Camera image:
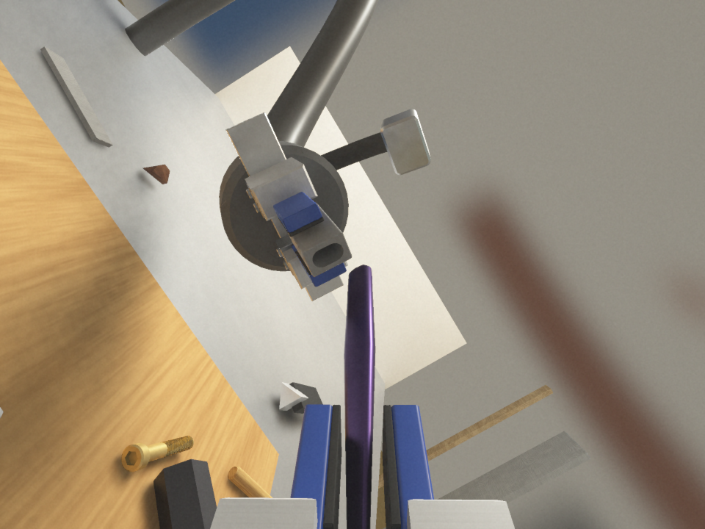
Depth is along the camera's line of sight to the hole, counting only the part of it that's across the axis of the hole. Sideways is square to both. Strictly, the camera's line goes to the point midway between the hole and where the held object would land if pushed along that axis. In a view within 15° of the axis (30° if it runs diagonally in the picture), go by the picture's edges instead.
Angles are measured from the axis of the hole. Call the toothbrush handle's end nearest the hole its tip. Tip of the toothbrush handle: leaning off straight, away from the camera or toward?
Away

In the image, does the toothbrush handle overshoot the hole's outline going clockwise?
No.

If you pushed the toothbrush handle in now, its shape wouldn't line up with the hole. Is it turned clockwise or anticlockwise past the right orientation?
It's turned anticlockwise past it.

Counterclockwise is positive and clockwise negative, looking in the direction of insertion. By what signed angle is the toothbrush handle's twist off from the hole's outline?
+7°

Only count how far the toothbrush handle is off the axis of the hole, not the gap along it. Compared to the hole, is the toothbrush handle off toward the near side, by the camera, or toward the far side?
Toward the far side, 13.0 mm.

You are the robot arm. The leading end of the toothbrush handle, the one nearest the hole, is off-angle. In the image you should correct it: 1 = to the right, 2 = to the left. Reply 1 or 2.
2

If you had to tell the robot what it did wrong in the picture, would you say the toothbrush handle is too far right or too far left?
I'd say it's too far right.

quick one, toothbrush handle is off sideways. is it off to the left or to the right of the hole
to the right

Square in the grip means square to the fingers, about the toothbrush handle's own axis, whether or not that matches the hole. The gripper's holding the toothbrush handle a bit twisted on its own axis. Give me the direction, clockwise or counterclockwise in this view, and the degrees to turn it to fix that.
Clockwise, 27°
